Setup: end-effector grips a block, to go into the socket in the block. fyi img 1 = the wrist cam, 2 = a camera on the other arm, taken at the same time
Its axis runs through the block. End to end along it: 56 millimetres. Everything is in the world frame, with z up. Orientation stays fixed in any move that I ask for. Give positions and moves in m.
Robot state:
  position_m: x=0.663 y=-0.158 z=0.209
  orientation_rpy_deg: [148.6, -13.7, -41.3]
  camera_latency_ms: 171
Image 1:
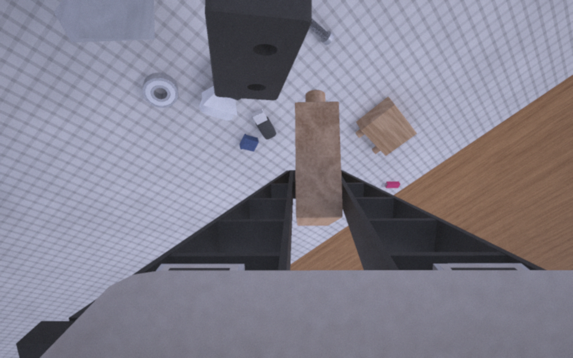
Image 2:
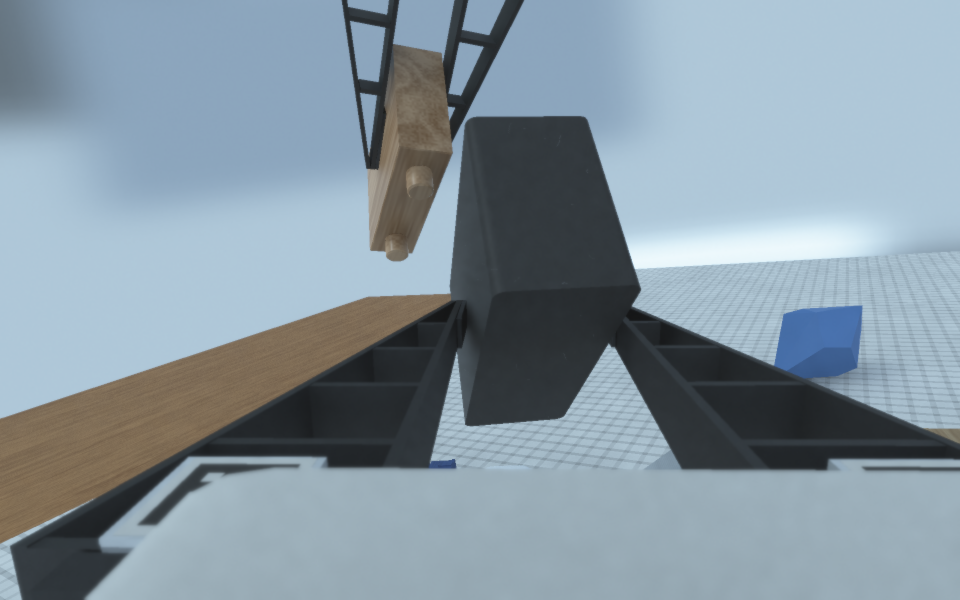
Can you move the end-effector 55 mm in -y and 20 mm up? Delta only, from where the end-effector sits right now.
x=0.000 y=-0.055 z=0.020
